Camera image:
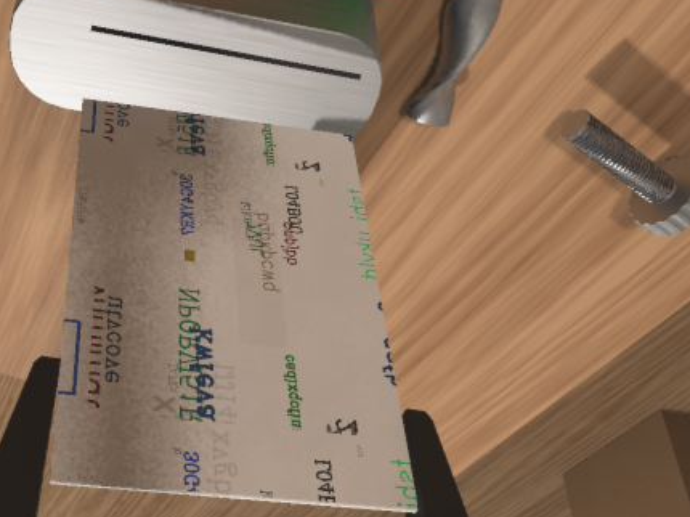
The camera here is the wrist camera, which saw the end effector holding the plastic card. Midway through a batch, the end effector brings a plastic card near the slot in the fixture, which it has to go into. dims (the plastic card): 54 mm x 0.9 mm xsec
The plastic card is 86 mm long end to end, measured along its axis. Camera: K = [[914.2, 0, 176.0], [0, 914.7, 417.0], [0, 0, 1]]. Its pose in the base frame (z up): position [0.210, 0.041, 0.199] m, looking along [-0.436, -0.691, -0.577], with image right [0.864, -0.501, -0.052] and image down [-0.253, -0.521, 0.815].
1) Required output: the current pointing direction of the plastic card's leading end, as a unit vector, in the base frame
[-0.05, 0.03, -1.00]
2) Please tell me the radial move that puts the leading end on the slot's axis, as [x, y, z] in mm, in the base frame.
[4.7, 5.8, 0.0]
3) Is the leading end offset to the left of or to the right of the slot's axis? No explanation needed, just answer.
Left
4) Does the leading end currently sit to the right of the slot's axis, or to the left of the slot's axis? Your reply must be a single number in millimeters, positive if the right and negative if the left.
-1.3
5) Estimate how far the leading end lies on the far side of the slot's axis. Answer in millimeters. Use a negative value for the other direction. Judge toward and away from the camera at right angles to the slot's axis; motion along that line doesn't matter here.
7.4
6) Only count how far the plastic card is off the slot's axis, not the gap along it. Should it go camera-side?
Yes.
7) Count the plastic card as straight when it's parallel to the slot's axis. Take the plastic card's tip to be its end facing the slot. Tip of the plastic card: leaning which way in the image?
Left
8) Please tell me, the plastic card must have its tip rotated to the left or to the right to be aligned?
To the right.
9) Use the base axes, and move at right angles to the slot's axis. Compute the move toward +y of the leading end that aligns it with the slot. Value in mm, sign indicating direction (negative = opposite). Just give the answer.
5.8
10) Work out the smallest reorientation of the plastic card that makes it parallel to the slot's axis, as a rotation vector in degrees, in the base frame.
[-2, -3, 0]
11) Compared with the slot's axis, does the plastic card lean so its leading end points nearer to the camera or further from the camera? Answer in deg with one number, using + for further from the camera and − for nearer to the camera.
0
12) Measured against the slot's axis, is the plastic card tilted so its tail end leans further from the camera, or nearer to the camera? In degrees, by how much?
0°
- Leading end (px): (219, 118)
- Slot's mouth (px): (228, 53)
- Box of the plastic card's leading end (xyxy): [89, 98, 344, 137]
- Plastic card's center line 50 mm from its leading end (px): (229, 309)
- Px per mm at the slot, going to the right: 5.1
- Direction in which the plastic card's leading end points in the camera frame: [-0.01, -0.82, 0.57]
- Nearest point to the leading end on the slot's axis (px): (227, 85)
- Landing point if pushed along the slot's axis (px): (220, 85)
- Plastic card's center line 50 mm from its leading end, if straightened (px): (211, 307)
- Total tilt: 3°
